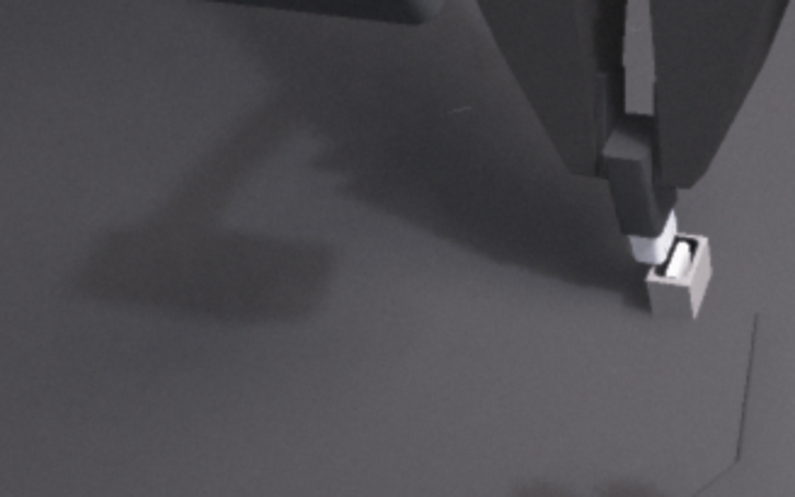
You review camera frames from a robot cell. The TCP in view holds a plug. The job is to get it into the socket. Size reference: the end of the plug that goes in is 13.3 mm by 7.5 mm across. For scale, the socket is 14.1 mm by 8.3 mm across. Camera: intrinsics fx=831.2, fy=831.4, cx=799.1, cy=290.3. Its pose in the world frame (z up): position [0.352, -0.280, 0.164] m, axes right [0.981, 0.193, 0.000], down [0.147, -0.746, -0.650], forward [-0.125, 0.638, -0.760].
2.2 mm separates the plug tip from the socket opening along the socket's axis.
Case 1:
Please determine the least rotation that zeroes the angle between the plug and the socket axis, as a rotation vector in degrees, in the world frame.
[0, 1, 0]
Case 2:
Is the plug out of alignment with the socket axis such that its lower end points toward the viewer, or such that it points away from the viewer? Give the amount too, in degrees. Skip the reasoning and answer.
0 degrees
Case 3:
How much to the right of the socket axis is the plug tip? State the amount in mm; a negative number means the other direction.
-4
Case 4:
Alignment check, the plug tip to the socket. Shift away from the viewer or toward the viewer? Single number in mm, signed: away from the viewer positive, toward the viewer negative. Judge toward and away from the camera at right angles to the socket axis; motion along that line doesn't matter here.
-4
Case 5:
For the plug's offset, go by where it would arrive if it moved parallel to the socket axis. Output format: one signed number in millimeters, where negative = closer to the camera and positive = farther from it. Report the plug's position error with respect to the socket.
4
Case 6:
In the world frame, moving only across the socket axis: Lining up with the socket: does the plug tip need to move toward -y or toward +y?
-y
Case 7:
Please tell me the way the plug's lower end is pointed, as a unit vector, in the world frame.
[0.01, 0.01, -1.00]
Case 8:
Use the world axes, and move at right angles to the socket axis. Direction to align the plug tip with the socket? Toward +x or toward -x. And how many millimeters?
+x, 6 mm
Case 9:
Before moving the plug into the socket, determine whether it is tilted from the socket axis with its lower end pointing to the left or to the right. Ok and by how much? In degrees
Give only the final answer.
Right, 1 degree
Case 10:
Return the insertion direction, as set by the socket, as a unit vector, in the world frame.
[0.00, 0.00, -1.00]
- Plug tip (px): (656, 243)
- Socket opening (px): (677, 257)
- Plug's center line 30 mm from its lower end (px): (636, 148)
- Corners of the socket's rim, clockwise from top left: (669, 234), (701, 239), (685, 280), (652, 275)
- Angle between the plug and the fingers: 24 degrees
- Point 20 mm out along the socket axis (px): (667, 197)
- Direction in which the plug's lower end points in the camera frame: [0.01, 0.65, 0.76]
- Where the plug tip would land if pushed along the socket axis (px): (657, 249)
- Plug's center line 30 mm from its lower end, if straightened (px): (638, 148)
